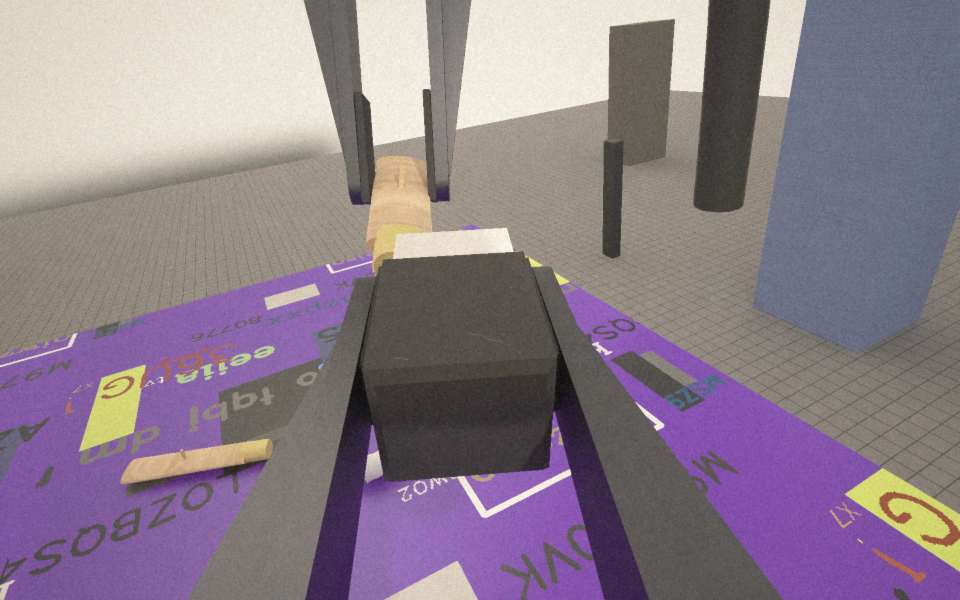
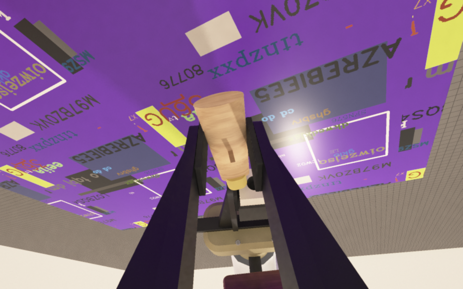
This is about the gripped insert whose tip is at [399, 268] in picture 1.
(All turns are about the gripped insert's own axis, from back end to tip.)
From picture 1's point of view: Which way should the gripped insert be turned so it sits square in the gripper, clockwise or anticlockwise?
Anticlockwise
